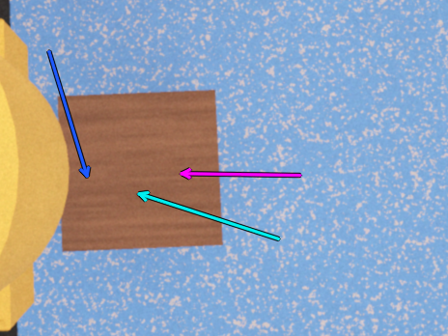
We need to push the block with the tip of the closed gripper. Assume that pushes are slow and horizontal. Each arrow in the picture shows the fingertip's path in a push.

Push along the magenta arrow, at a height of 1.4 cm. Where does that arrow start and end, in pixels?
From (300, 175) to (181, 173)

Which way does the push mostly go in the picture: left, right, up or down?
left

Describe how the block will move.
It slides along with almost no turn.
